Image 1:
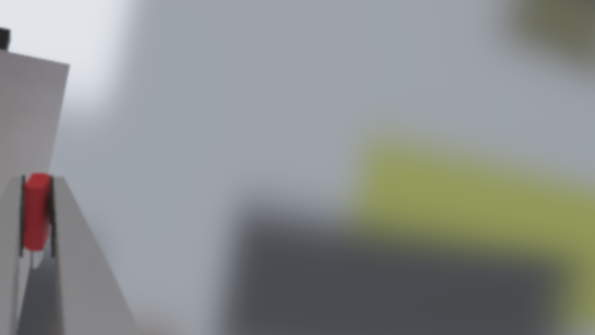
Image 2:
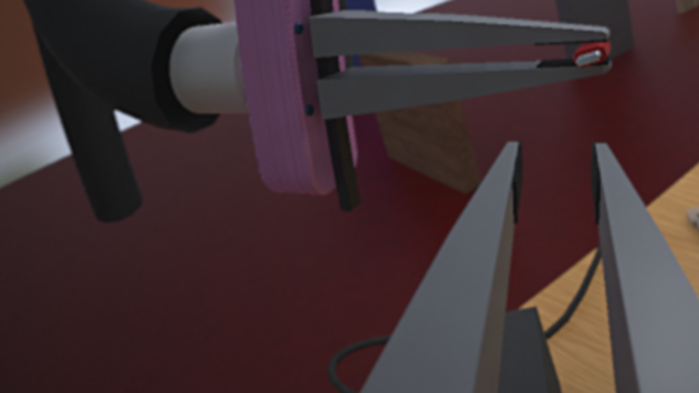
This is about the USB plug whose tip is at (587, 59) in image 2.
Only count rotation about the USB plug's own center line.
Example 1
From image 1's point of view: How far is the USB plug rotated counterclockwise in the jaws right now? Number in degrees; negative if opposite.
-14

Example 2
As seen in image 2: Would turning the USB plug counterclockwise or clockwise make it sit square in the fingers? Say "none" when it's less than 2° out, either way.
Clockwise

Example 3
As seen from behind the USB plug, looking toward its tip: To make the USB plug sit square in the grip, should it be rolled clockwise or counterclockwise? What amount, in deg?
Counterclockwise, 14°

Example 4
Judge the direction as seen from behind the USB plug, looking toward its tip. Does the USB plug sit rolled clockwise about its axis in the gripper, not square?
Yes
